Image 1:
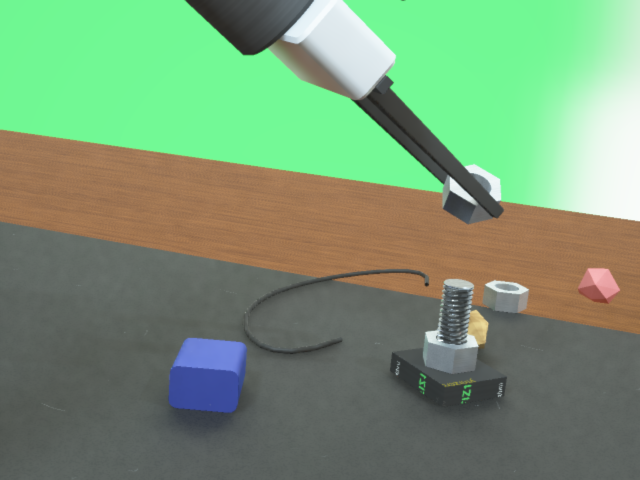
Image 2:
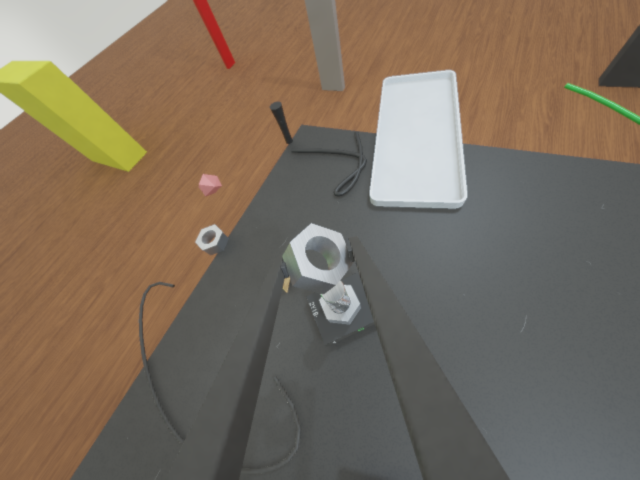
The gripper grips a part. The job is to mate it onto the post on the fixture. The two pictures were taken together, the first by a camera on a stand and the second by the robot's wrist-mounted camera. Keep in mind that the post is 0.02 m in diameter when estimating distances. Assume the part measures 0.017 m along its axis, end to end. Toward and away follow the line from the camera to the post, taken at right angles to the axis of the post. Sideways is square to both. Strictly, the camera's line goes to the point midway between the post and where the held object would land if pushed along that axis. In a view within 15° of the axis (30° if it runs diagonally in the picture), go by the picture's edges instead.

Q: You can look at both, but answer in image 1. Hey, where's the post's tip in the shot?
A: x=458, y=283
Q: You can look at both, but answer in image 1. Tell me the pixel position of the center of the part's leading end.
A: x=467, y=203
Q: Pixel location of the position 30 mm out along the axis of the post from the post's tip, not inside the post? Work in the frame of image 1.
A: x=464, y=237
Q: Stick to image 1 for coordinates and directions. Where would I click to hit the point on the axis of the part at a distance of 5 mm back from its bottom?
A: x=469, y=198
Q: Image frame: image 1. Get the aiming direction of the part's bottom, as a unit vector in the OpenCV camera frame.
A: [-0.17, 0.66, 0.73]
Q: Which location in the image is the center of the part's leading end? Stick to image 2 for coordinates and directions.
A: x=312, y=265
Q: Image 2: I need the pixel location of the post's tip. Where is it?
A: x=332, y=289
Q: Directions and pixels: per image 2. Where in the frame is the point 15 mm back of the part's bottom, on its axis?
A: x=321, y=254
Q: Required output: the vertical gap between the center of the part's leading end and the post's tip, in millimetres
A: 51 mm
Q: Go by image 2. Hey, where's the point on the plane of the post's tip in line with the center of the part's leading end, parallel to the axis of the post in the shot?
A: x=327, y=290
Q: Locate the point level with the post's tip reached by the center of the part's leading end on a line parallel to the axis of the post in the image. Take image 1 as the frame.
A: x=457, y=281
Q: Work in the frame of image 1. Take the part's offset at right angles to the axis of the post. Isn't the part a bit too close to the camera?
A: No
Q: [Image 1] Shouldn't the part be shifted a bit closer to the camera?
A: Yes
